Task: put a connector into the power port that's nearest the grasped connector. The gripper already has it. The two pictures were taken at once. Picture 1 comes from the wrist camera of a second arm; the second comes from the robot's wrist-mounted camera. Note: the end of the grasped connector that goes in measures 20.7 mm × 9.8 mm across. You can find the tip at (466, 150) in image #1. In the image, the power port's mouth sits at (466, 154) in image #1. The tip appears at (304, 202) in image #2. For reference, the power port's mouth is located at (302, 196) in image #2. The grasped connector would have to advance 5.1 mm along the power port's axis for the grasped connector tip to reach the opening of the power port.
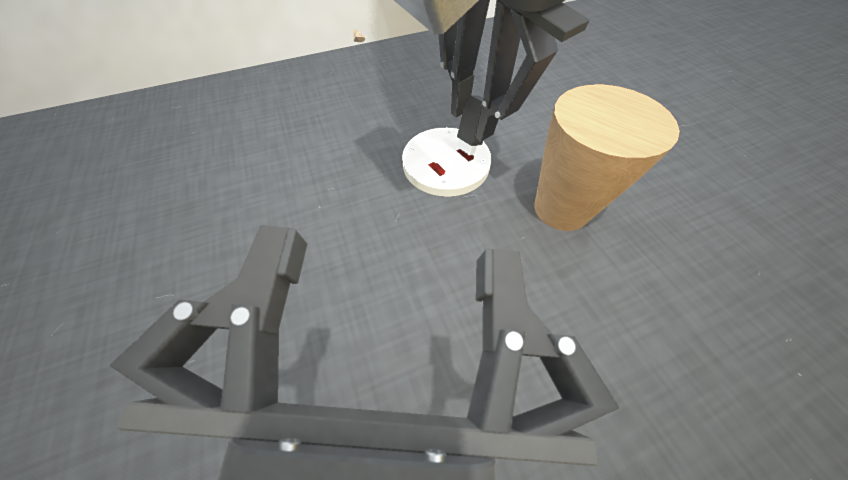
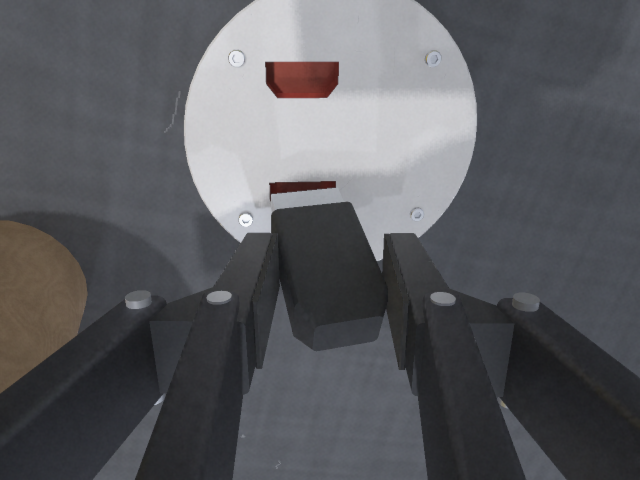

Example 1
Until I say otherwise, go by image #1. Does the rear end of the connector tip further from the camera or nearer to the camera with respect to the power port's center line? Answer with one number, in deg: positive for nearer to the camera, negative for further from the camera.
-20

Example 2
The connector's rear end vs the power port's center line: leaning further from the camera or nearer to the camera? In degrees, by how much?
20° further

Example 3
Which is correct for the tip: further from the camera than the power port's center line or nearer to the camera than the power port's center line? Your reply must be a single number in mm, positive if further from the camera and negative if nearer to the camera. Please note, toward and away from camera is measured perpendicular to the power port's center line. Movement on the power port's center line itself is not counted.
0.0

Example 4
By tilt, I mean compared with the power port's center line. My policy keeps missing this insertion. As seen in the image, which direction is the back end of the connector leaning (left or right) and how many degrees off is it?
Right, 8 degrees

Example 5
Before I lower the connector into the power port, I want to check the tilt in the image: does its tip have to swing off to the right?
Yes
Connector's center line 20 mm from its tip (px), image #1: (472, 130)
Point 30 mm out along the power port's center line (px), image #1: (469, 129)
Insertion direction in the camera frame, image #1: [0.01, 0.54, 0.84]
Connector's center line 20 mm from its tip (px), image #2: (319, 248)
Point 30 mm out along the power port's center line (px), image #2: (310, 236)
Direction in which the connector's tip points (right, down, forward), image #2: [-0.24, -0.70, 0.68]
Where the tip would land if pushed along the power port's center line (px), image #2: (302, 196)
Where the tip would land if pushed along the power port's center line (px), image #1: (466, 154)
